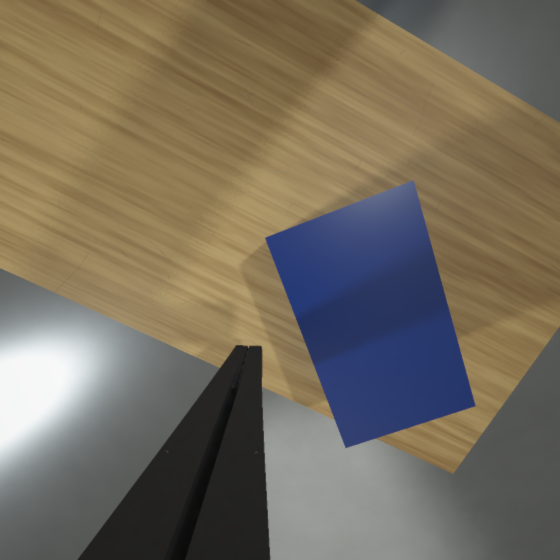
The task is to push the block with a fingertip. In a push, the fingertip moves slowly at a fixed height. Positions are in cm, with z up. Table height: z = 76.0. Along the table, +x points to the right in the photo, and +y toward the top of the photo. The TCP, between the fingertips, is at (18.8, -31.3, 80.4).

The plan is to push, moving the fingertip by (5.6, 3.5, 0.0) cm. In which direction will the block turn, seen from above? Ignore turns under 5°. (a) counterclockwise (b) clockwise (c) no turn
b

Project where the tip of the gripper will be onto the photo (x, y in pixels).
(369, 290)

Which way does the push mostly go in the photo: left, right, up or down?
right
